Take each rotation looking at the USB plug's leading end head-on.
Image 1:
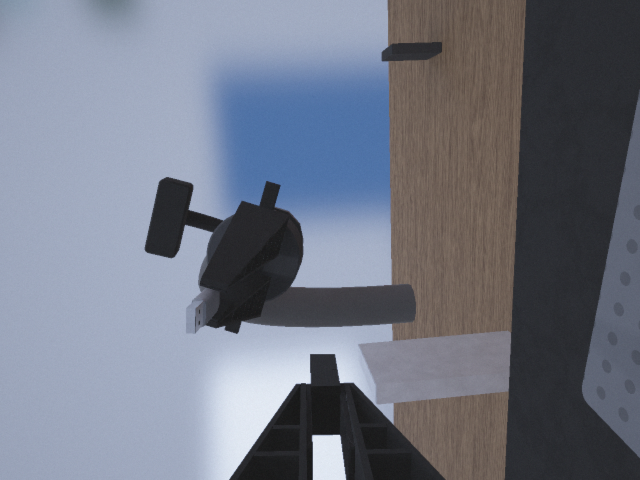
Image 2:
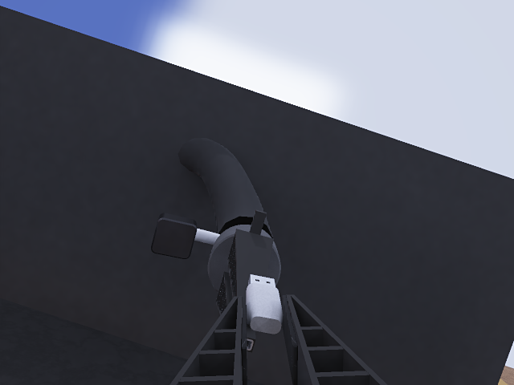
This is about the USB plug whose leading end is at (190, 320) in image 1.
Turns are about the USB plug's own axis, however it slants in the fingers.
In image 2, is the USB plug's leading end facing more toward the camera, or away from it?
away
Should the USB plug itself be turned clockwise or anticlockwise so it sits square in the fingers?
clockwise
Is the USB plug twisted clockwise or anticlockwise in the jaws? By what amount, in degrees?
anticlockwise, 13°
